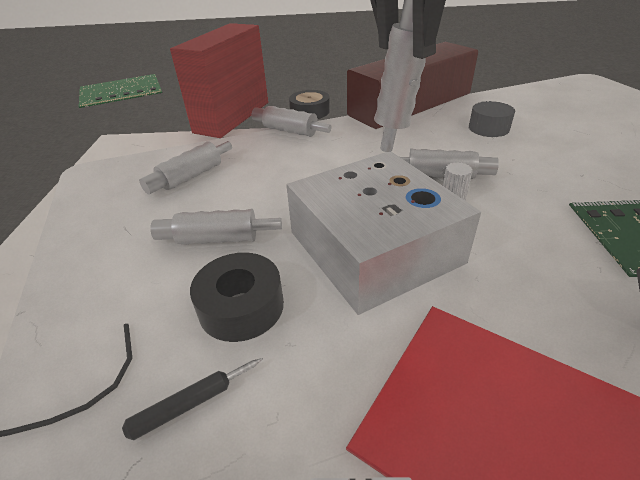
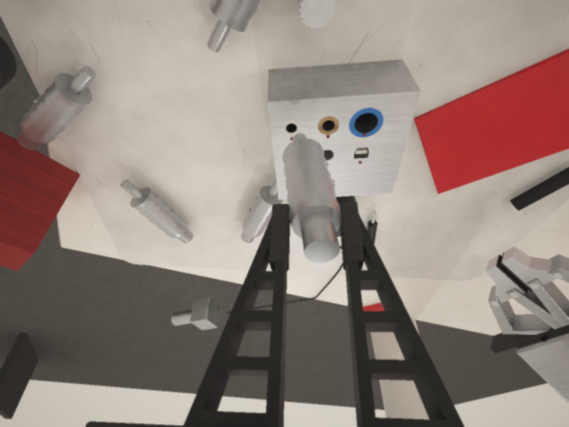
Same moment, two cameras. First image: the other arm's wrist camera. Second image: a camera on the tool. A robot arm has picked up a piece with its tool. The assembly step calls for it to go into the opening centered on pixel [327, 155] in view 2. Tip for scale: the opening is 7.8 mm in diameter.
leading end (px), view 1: [386, 149]
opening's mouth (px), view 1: [369, 191]
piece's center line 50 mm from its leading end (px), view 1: [406, 54]
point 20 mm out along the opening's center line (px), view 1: [371, 157]
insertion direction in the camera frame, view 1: [0.04, 0.76, 0.64]
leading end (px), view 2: [299, 139]
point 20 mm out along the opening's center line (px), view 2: [330, 179]
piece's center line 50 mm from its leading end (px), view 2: [312, 203]
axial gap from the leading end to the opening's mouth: 11.7 mm
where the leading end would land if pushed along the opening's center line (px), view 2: [298, 125]
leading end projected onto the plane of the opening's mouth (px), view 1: [384, 167]
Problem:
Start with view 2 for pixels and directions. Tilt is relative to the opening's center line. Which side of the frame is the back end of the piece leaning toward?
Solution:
Right
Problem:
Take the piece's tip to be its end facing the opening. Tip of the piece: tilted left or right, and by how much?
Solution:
Left by 4°
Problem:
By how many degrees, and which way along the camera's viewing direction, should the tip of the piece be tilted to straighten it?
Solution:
6° toward the camera
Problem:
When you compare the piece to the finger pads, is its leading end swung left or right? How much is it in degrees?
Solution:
left, 7°
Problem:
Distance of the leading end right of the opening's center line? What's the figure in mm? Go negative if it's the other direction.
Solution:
-13.4
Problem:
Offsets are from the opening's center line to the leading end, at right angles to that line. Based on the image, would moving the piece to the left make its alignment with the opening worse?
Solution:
Yes
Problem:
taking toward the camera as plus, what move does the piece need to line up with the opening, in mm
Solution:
-22.4 mm
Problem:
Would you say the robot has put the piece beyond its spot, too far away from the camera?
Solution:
No
